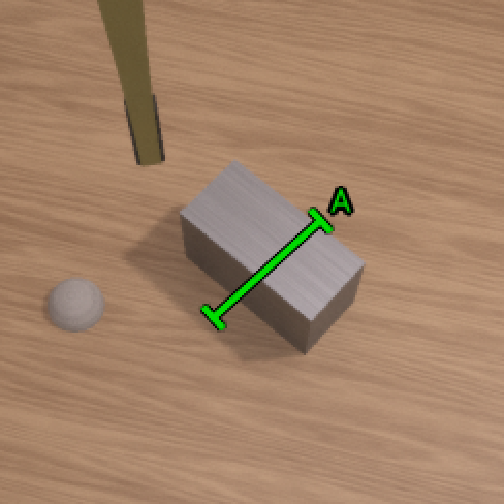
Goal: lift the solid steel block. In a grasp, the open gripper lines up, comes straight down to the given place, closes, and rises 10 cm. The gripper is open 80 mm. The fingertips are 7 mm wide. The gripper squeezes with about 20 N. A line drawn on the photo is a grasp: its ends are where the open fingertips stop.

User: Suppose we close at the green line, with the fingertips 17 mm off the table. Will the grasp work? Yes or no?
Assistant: Yes
